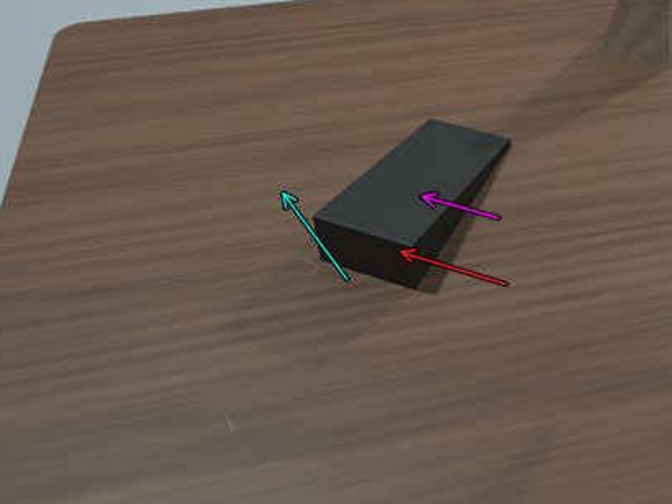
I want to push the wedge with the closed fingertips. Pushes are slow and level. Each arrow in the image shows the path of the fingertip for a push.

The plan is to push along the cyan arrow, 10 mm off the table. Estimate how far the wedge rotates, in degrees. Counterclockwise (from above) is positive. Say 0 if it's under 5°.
-26
